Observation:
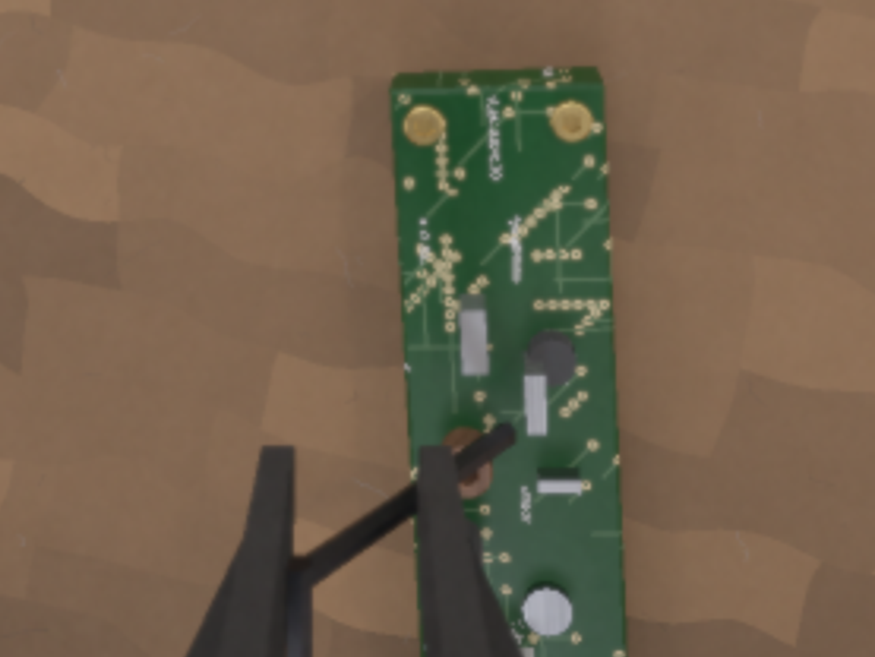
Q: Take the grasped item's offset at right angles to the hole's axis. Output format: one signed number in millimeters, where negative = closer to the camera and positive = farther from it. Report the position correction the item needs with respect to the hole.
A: 8

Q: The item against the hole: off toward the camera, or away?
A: toward the camera

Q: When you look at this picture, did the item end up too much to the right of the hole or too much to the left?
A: right

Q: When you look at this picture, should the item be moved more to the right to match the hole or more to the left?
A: left

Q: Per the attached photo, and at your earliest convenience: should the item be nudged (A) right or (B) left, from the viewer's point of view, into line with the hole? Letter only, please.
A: B

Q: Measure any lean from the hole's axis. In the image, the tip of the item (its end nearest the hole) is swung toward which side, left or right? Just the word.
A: right

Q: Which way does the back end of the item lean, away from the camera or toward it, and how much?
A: Toward the camera, 6 degrees.
